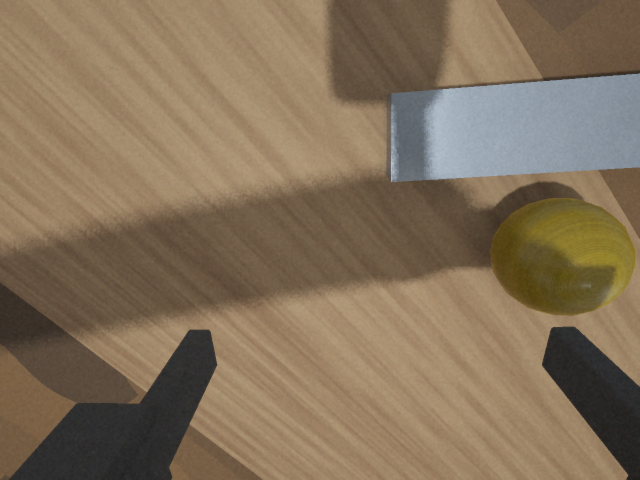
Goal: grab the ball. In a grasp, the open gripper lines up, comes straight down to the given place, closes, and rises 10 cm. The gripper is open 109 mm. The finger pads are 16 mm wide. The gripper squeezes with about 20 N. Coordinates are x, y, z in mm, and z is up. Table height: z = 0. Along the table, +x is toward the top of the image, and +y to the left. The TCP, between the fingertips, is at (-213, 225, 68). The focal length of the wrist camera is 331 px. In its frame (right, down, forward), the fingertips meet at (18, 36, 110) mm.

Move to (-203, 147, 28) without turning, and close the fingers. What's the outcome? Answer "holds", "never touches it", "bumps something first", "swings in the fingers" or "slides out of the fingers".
holds

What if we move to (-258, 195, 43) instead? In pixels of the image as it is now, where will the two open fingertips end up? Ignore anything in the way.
(309, 391) and (557, 392)

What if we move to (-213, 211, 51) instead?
(264, 317) and (557, 315)
